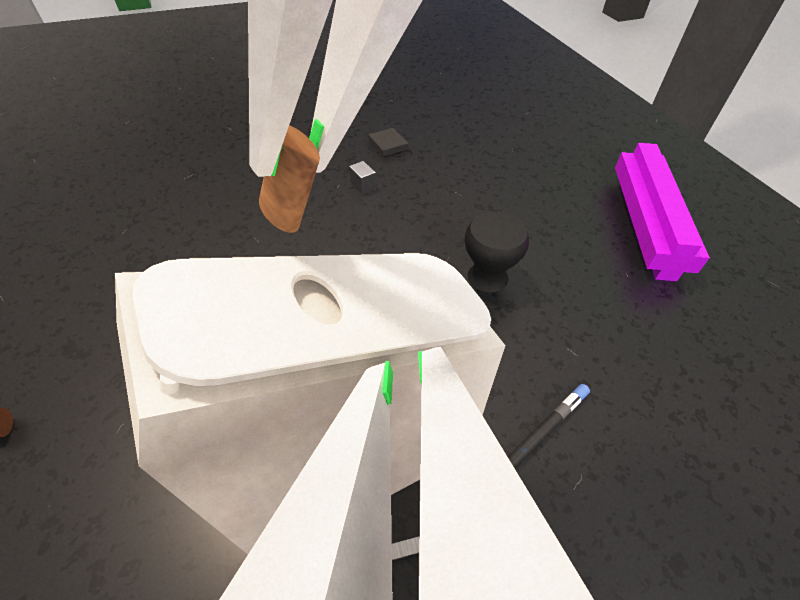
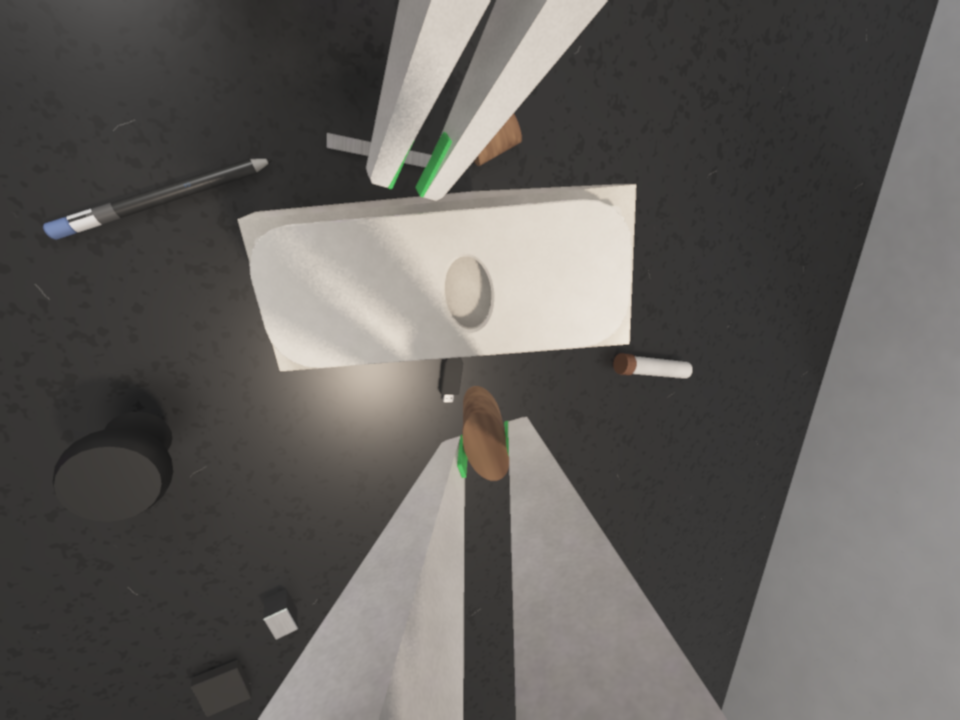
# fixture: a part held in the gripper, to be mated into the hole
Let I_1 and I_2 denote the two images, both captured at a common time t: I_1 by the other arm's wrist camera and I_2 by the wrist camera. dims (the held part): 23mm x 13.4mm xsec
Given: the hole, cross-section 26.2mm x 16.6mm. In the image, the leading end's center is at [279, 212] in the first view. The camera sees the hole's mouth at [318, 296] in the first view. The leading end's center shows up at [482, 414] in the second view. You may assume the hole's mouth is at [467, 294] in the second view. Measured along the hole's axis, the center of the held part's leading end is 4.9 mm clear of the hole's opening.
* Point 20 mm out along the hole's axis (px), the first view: [333, 252]
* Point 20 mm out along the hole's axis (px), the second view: [465, 309]
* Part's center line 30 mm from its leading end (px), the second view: [486, 443]
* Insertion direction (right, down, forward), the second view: [-0.01, -0.39, 0.92]
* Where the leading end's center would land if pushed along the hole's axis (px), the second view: [482, 408]
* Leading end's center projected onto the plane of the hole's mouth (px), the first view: [277, 222]
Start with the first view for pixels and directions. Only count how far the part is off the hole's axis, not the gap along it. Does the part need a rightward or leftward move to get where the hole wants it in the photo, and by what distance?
Rightward, 22.3 mm
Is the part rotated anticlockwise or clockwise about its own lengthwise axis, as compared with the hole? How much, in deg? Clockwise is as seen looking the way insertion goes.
Anticlockwise, 14°
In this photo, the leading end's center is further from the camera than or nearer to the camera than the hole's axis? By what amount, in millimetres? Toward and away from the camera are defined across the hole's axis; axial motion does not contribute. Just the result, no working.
Further, 39.1 mm
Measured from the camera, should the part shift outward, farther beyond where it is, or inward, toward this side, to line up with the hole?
Inward
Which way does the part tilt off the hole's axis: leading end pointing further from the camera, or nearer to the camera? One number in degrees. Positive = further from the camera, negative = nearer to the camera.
10
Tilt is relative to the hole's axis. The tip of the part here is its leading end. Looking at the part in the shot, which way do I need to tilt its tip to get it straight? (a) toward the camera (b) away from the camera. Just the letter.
a
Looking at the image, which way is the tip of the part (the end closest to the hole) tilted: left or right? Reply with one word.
left
